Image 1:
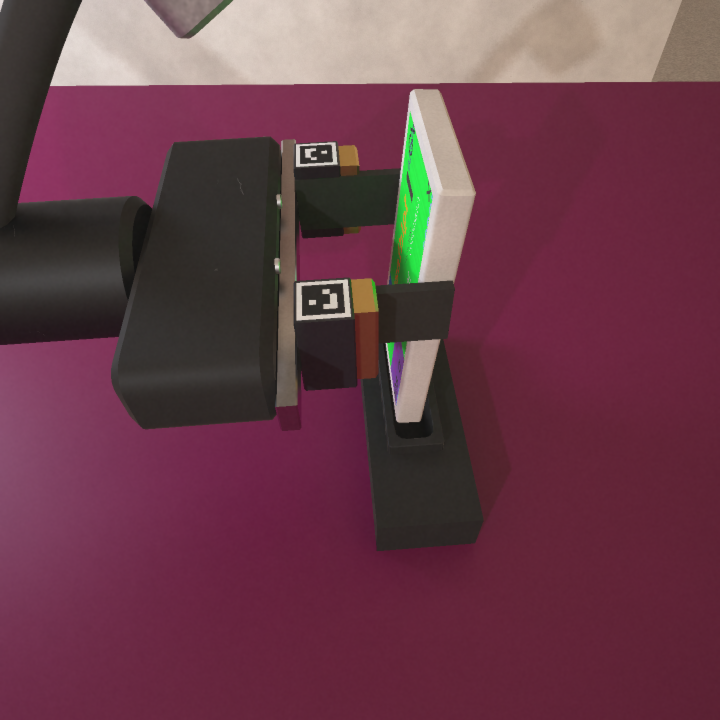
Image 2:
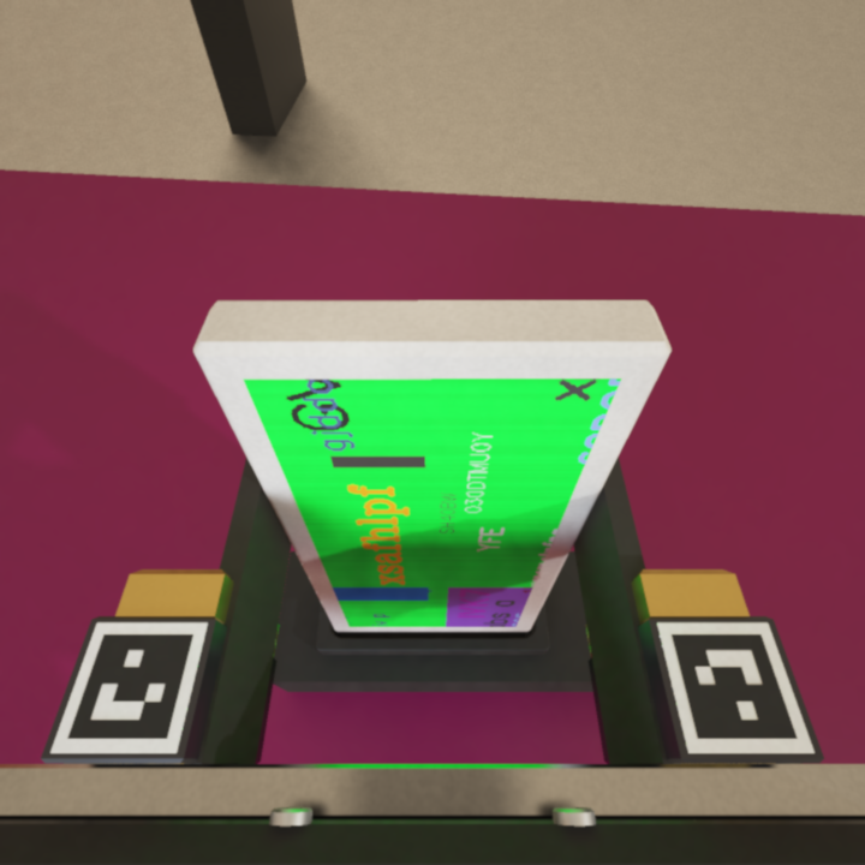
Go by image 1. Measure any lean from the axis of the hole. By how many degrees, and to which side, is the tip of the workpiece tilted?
4° to the left
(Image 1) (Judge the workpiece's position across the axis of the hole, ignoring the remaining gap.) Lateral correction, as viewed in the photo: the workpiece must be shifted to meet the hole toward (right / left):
Right
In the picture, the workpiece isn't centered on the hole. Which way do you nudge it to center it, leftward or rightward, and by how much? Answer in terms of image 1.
Rightward, 2.8 mm
